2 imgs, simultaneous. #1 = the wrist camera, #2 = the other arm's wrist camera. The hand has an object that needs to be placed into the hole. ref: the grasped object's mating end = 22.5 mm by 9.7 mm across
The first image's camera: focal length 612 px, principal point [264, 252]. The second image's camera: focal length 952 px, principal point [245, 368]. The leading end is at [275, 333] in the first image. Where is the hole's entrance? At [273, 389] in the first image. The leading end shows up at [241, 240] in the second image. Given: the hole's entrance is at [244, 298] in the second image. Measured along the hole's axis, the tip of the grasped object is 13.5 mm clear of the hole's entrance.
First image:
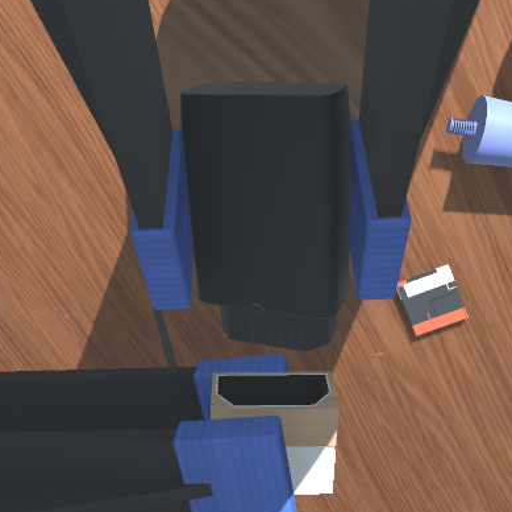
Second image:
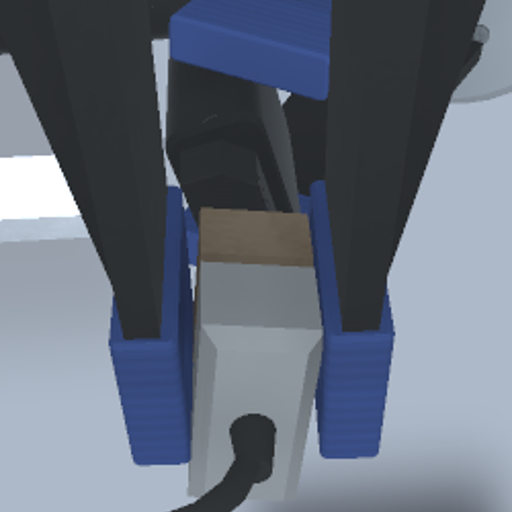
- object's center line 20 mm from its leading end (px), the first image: [271, 240]
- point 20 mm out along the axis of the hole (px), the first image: [275, 304]
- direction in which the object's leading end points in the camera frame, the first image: [0.05, 0.92, 0.40]
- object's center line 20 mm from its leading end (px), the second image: [236, 162]
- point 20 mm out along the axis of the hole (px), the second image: [239, 214]
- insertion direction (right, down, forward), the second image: [0.04, 0.65, -0.76]
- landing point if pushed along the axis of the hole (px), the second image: [245, 299]
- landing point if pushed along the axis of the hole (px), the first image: [274, 390]
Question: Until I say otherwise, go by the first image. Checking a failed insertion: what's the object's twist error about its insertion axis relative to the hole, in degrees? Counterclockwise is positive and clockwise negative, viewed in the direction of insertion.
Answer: -23°
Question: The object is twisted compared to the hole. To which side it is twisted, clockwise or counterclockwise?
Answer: Clockwise
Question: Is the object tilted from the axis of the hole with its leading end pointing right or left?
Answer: right
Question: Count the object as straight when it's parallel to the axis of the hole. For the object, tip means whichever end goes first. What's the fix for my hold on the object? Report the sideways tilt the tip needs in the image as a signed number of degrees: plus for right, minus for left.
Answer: -4°
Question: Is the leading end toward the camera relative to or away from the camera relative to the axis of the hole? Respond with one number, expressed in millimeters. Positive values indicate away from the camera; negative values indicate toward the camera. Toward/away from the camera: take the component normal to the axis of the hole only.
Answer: -0.1
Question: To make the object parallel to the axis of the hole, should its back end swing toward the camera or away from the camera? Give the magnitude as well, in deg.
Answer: 0°
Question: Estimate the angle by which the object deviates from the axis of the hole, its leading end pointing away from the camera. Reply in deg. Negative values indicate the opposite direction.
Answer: 0
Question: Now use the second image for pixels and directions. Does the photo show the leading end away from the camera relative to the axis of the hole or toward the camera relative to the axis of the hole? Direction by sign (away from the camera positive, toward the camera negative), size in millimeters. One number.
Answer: 0.2
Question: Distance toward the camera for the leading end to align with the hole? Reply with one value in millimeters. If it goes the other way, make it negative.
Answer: 0.2
